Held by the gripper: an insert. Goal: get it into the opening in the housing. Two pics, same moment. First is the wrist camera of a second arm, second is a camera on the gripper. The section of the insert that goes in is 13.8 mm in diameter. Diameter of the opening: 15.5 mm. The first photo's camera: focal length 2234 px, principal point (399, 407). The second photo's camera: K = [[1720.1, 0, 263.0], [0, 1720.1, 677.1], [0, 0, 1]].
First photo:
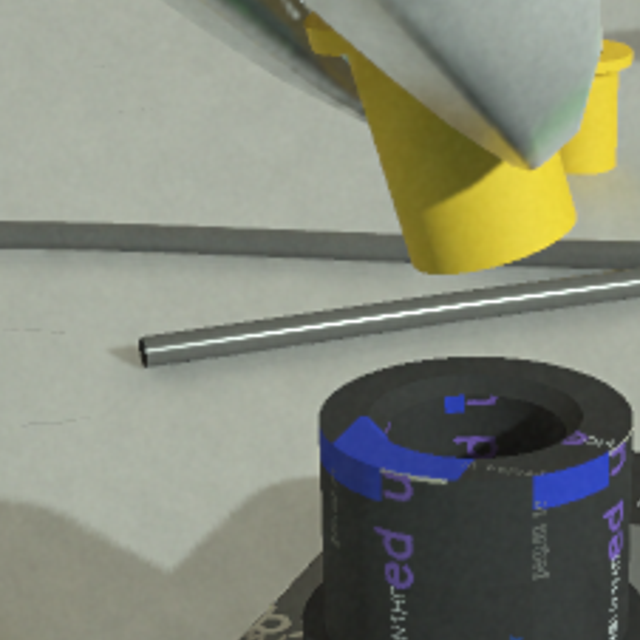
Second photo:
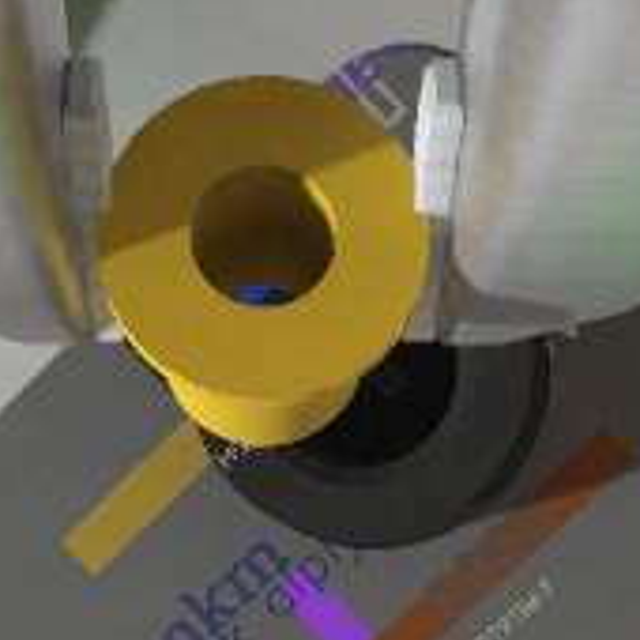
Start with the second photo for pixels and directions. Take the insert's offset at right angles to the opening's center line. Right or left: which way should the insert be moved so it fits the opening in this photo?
right

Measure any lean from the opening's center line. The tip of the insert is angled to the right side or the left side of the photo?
It is angled to the left side.

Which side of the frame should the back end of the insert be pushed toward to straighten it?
Left

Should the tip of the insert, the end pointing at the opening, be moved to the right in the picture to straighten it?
Yes

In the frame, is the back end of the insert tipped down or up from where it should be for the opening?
up

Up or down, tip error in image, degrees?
Down 14°

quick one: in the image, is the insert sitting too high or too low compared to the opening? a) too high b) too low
a

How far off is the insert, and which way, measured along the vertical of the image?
1 mm toward the top
